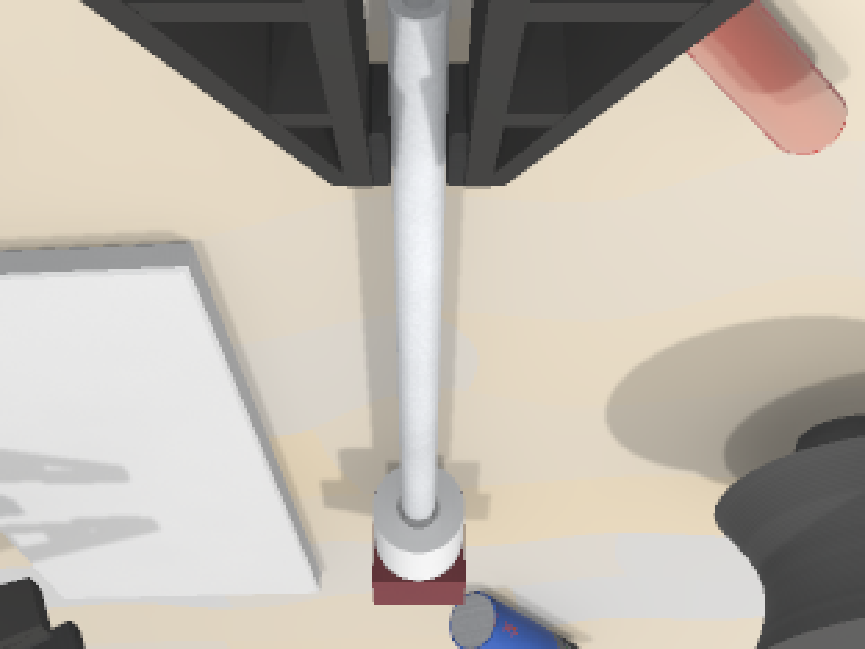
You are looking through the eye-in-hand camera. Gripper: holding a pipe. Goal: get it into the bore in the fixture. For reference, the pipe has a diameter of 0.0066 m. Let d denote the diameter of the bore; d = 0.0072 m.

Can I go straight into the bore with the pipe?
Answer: Yes. It's lined up and straight, so slide it straight in.
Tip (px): (418, 503)
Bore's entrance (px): (418, 506)
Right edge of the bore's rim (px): (436, 506)
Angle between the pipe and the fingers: 19°
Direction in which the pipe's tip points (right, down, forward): [0.00, 0.67, 0.74]
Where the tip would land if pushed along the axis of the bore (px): (418, 505)
